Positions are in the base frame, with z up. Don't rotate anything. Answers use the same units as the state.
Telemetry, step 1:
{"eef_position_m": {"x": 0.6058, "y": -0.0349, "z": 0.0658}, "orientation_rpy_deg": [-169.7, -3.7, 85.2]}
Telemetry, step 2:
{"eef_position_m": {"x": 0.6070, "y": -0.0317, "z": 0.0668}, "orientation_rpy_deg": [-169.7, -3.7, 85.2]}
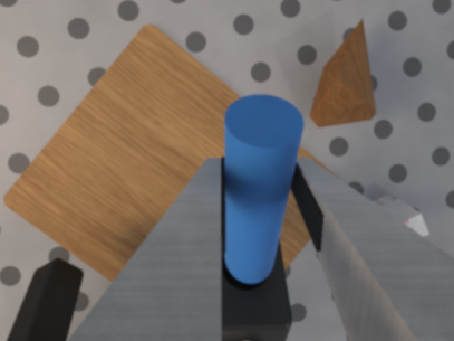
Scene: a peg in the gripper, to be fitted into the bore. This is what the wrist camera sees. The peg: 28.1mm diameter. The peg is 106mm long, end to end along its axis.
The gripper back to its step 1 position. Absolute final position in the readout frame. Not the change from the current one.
{"x": 0.6058, "y": -0.0349, "z": 0.0658}

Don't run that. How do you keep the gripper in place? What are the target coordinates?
{"x": 0.6070, "y": -0.0317, "z": 0.0668}

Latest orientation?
[-169.7, -3.7, 85.2]
